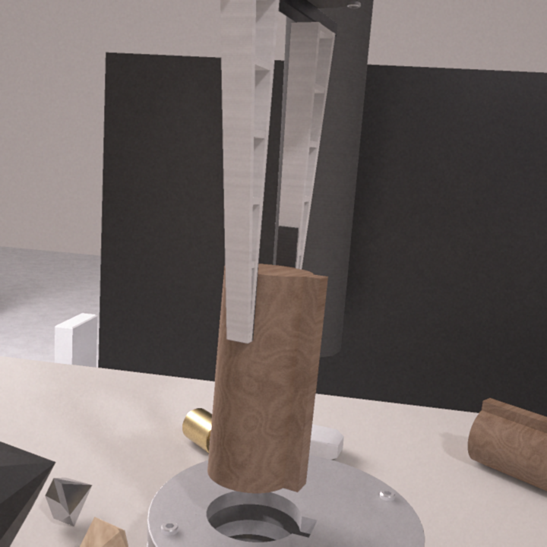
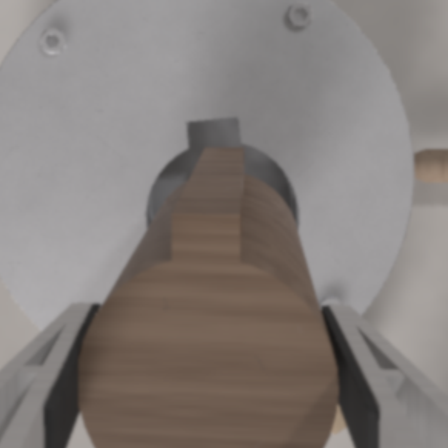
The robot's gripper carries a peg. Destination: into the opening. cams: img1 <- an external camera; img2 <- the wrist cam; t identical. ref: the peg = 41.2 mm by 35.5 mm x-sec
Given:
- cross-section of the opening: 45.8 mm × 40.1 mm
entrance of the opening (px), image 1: [254, 514]
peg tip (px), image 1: [249, 472]
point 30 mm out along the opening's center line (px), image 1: [258, 447]
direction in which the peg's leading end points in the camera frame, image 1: [-0.09, 0.99, 0.12]
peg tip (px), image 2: [224, 244]
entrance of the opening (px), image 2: [222, 217]
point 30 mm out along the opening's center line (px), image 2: [224, 243]
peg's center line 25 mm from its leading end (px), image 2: [221, 271]
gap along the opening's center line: 18 mm
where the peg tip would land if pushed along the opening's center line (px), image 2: [223, 228]
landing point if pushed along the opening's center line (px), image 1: [247, 512]

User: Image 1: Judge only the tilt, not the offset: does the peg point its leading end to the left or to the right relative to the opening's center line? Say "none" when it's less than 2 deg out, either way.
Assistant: none

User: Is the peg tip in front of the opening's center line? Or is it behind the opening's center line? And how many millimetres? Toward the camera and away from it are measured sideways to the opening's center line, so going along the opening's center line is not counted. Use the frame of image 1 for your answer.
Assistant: 1 mm behind

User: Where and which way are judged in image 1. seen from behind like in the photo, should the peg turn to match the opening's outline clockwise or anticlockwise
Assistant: anticlockwise

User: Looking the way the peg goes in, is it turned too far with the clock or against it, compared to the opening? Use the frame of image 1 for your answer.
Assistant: With it

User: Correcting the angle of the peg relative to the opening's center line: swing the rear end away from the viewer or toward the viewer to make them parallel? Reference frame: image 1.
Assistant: toward

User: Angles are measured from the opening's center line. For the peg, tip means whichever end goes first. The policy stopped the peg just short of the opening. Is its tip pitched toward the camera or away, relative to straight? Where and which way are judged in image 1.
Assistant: Its tip is pitched toward the camera.
